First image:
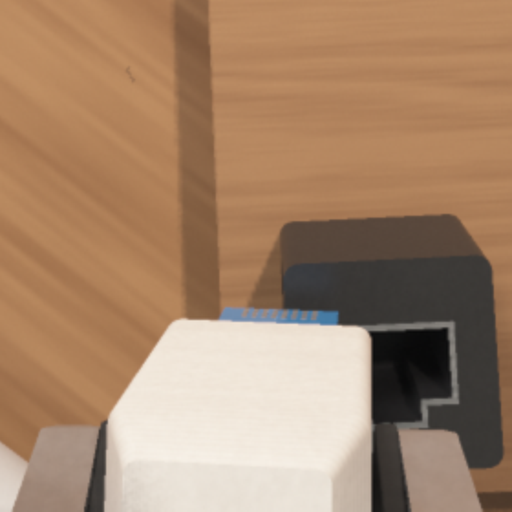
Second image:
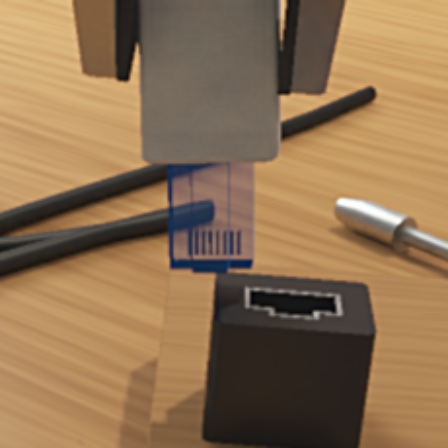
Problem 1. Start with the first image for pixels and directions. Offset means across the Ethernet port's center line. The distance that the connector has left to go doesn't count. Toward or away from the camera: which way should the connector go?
Away from the camera

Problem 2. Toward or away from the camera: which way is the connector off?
Toward the camera

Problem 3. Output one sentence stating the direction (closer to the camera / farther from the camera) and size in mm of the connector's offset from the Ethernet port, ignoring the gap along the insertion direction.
The connector is 5.6 mm closer to the camera.

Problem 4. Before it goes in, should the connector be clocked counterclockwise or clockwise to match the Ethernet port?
counterclockwise

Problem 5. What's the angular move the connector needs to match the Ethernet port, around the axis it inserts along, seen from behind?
3 degrees counterclockwise

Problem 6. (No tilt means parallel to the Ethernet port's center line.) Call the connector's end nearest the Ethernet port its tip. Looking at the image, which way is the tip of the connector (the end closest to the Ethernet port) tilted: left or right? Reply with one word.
right

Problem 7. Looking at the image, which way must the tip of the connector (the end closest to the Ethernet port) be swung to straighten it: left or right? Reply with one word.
left

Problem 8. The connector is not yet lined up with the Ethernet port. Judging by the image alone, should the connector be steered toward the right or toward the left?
Toward the right

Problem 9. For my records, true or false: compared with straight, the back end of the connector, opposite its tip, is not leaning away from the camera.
True
